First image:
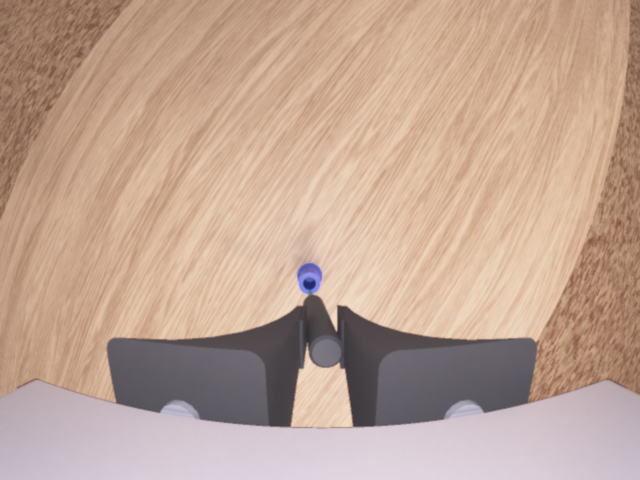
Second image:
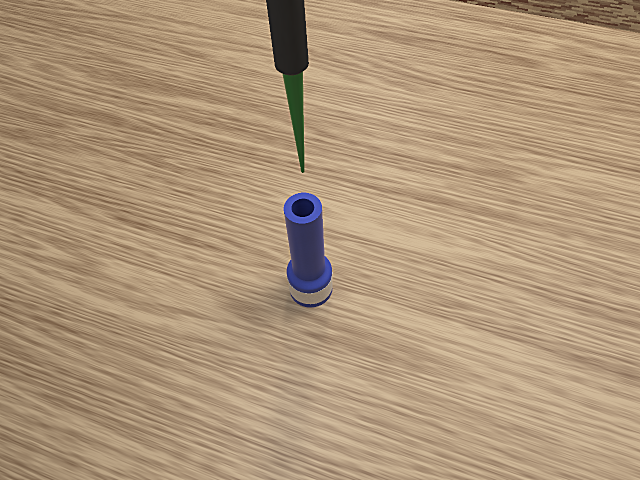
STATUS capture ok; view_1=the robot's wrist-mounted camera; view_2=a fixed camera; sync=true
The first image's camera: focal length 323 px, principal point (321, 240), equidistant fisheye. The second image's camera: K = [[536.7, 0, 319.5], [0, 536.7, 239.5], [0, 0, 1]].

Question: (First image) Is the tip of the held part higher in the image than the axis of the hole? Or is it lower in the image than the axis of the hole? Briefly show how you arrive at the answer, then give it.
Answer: Tip at (309, 290), hole at (309, 283)
Gap along the axis ≈ 22.2 mm
Pushed straight in, it lands at (309, 285)
Its miss has a component of 2.0 px toward the bottom of the picture
Scale that way ≈ 1.37 px/mm
Offset = 2.0 / 1.37 = 1.5 mm
So: Lower
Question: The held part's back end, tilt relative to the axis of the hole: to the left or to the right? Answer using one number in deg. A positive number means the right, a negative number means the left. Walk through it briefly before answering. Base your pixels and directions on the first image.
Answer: Tip at (309, 290)
50 mm back along its center line: (313, 305)
If it were straight, that would be at (308, 305)
The difference has a component of 4.6 px to the right
At about 2.0 px/mm, that's 4.6 / 2.0 = 2.3 mm
Its back end leans asin(2.3 / 50) = 3° that way, so its tip points to the left
So: 3
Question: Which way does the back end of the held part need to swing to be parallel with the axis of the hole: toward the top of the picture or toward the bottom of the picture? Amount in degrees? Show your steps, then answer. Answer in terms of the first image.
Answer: Tip at (309, 290)
50 mm back along its center line: (313, 305)
If it were straight, that would be at (308, 305)
The difference has a component of 0.0 px toward the top of the picture
At about 1.95 px/mm, that's 0.0 / 1.95 = 0.0 mm
Its back end leans asin(0.0 / 50) = 0° that way
So: 0 deg
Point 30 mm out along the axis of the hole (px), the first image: (309, 290)
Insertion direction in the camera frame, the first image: [-0.03, 0.00, 1.00]
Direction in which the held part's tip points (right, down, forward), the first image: [-0.08, 0.00, 1.00]
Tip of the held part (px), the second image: (302, 171)
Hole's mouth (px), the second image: (302, 207)
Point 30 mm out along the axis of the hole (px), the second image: (297, 158)
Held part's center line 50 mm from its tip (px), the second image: (291, 57)
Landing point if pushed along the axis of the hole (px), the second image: (306, 206)
